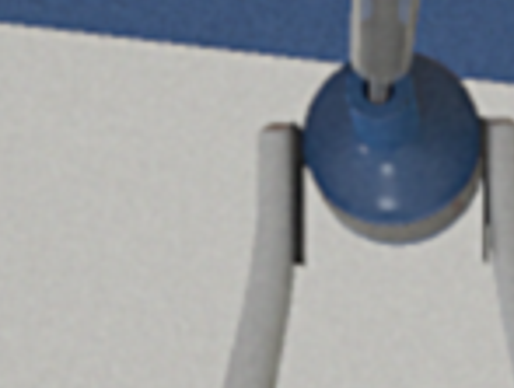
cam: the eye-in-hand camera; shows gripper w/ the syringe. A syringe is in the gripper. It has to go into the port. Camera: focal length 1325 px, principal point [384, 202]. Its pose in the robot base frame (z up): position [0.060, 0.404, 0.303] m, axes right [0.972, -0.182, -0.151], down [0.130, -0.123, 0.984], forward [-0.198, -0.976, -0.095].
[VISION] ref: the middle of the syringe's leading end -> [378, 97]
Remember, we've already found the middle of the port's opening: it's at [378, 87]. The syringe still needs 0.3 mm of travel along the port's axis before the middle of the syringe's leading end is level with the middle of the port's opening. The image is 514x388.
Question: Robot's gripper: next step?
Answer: Swing the syringe's back end 7° left, pivoting on its tip. Shift the syringe 1.9 mm to the far side. Then slide it straight in.
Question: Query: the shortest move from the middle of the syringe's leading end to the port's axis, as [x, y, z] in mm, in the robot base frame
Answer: [-0.3, -0.3, -2.0]
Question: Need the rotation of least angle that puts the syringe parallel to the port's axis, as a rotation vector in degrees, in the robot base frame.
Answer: [1, 1, 7]
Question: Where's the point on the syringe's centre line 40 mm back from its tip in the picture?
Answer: [384, 17]
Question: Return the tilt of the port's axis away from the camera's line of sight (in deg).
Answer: 20°
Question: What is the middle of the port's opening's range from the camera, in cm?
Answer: 26.2 cm
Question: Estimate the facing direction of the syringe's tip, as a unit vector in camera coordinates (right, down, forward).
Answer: [-0.03, 0.26, 0.97]
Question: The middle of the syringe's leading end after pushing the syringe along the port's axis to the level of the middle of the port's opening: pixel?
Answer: [378, 97]
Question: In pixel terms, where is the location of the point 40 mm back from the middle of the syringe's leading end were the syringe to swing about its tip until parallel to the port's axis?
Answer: [356, 18]
